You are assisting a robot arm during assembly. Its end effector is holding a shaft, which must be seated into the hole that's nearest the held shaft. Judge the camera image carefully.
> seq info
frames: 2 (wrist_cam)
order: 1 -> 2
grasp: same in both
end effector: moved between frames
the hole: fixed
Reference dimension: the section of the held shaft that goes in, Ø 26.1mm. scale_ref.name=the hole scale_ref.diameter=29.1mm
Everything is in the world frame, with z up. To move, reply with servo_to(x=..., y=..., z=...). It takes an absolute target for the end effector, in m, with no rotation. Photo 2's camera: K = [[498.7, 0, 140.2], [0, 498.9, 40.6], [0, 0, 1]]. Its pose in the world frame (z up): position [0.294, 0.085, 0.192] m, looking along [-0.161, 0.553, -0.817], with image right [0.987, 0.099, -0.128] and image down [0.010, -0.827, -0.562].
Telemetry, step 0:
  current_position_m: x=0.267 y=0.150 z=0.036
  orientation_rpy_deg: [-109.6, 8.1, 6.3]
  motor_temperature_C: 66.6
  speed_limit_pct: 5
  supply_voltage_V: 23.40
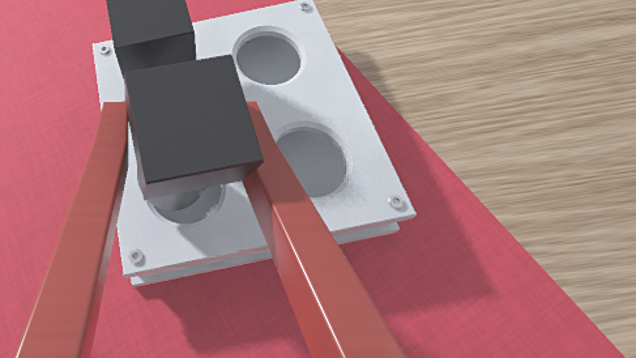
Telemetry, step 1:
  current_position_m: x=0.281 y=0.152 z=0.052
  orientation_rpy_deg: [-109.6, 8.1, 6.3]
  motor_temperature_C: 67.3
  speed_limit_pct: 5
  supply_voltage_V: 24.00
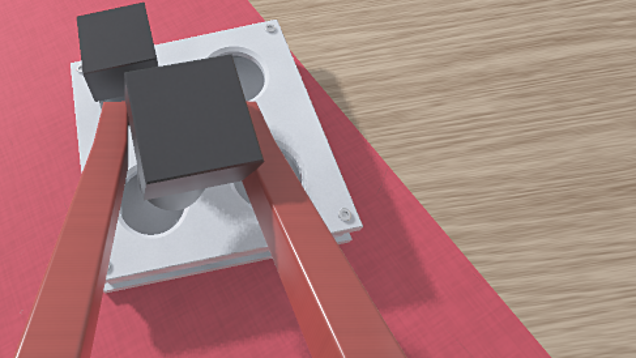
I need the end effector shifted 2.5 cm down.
servo_to(x=0.281, y=0.152, z=0.027)
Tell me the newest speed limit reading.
5%
